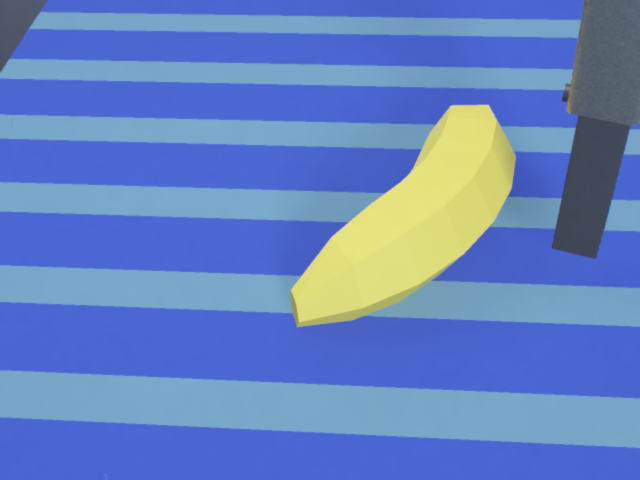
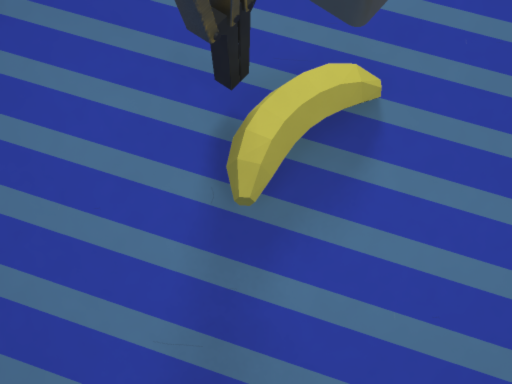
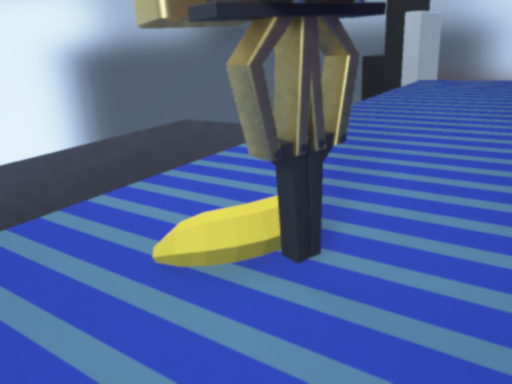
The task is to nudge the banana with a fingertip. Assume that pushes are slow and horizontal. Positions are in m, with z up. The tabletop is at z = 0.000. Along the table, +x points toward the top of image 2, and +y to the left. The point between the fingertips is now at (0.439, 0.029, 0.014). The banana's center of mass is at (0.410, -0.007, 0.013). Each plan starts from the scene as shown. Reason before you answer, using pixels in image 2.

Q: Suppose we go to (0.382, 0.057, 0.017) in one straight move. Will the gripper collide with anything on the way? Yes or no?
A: Path of the gripper's tip: (231, 76) to (179, 154)
Height above the table: 0.014 m to 0.017 m
Nothing is in the way.
Answer: No

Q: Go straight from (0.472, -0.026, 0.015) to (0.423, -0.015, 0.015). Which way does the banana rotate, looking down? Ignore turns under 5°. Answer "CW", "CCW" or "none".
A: Center of mass: (295, 116)
Path: (323, 31) to (308, 97)
Looking along the push, its line passes 0.005 m left of the center of mass.
Pushing on the left turns it clockwise.
Answer: CW

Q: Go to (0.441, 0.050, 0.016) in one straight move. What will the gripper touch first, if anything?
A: Path of the gripper's tip: (231, 76) to (196, 71)
Height above the table: 0.014 m to 0.016 m
Nothing is in the way.
Answer: Nothing
